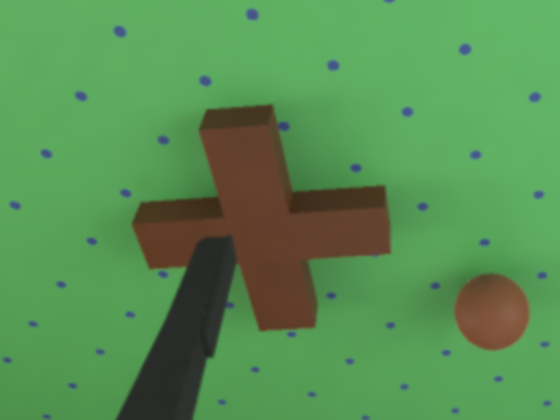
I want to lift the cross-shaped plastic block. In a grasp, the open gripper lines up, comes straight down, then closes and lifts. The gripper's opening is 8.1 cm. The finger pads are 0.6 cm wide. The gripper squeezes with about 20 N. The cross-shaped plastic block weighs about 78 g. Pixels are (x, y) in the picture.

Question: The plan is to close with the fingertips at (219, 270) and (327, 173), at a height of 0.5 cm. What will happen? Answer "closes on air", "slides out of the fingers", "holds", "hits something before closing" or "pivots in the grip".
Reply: holds
